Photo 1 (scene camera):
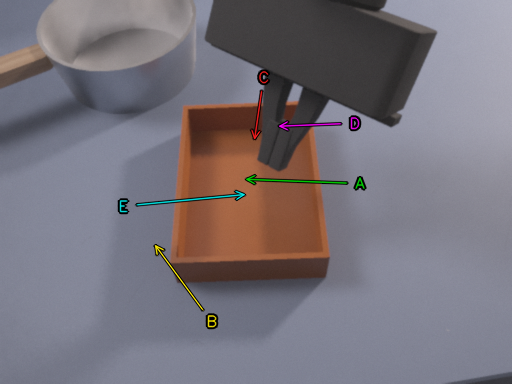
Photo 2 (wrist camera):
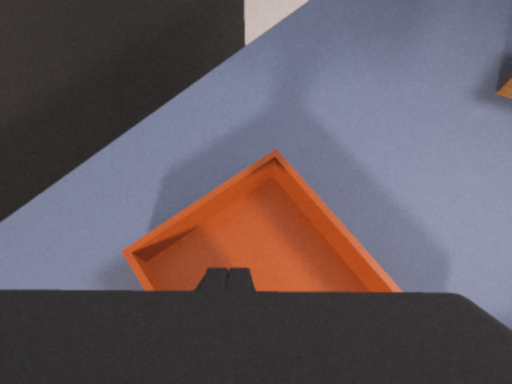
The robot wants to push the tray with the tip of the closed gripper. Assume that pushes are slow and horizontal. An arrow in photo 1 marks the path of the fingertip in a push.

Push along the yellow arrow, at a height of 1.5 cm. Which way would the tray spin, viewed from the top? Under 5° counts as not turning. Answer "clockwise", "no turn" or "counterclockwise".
clockwise

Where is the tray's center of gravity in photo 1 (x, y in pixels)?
(249, 189)
